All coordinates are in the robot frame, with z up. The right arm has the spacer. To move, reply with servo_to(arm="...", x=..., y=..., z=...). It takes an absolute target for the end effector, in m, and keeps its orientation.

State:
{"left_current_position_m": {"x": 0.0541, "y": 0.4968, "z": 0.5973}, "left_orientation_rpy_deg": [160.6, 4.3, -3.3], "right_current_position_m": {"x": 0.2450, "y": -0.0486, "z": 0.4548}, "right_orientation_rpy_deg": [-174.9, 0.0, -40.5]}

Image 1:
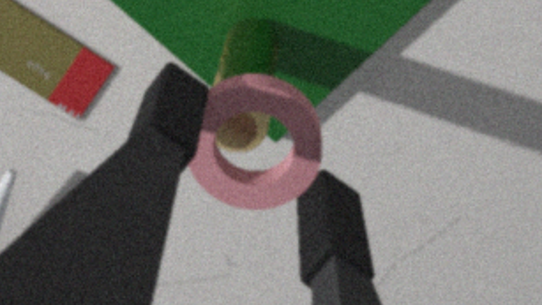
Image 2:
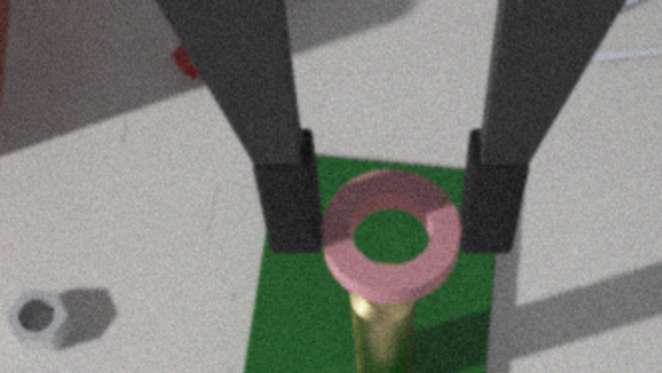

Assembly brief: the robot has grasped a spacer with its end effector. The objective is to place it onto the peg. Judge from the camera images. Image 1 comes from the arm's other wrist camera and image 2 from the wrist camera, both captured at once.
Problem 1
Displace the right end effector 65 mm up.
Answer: servo_to(arm="right", x=0.2450, y=-0.0486, z=0.5198)
